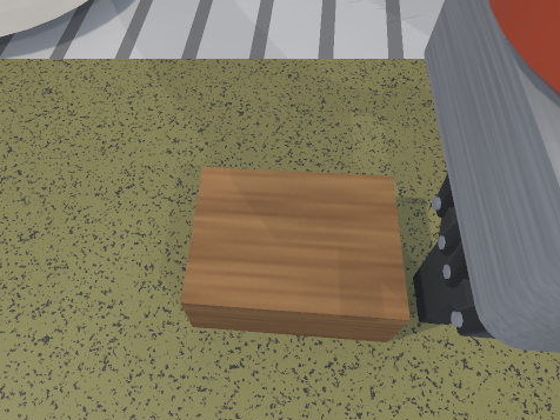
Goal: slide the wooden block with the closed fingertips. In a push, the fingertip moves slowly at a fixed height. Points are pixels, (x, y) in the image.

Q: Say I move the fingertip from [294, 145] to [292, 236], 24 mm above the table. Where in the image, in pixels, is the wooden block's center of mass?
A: [292, 252]

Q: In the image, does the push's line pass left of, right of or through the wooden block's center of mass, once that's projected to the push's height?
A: Through it

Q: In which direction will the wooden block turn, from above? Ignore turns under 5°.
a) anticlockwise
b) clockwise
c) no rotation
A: c
